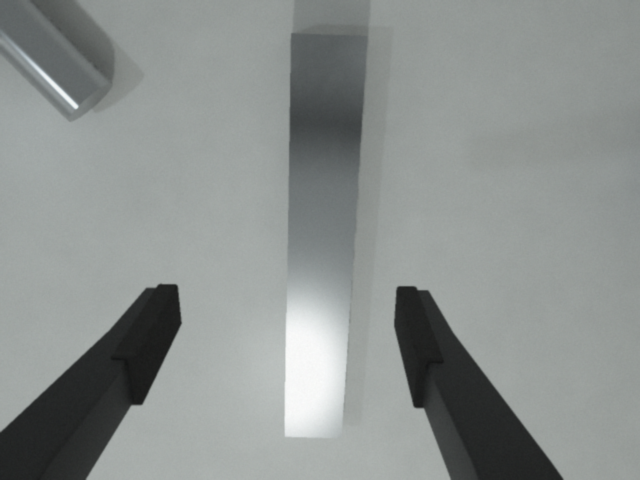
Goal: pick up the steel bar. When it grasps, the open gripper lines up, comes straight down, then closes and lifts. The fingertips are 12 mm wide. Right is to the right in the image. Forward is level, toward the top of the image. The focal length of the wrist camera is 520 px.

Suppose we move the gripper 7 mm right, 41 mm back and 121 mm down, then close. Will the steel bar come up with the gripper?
Yes.

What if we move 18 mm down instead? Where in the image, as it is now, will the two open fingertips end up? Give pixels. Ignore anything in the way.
[193, 277] and [387, 279]

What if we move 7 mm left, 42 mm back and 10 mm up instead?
[164, 436] and [371, 438]
